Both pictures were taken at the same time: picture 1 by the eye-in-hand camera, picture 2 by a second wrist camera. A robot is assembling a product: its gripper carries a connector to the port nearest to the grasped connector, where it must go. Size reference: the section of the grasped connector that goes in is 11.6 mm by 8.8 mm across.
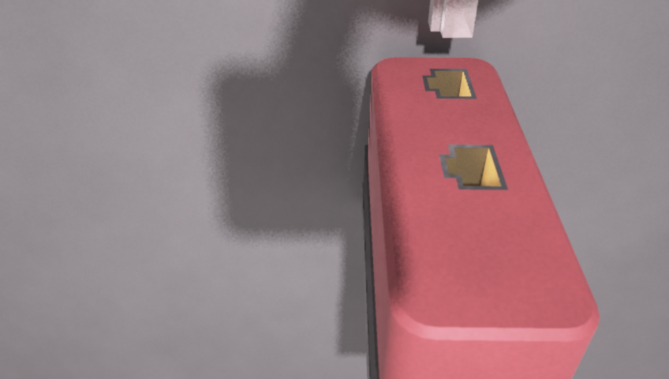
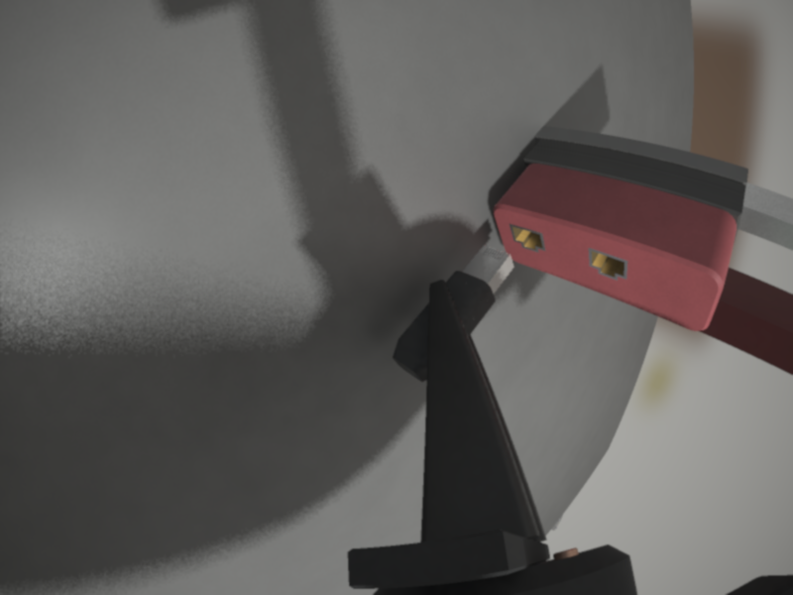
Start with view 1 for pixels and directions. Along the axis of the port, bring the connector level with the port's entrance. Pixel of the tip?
(446, 72)

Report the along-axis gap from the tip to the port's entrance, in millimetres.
11.4

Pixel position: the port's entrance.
(452, 83)

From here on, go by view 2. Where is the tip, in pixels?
(499, 255)

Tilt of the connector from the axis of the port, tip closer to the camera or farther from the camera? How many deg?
0 deg

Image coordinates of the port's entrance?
(527, 237)

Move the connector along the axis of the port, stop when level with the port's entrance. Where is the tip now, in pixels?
(515, 234)

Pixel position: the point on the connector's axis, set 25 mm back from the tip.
(458, 307)

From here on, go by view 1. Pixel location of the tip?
(453, 27)

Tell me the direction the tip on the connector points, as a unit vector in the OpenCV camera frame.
[0.01, 0.77, 0.64]

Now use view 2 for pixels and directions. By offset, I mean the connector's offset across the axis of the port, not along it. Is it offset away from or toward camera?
Away

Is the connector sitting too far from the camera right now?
Yes

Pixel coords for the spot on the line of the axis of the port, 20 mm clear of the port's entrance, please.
(498, 276)

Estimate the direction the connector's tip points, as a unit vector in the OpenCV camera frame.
[0.64, -0.73, 0.24]
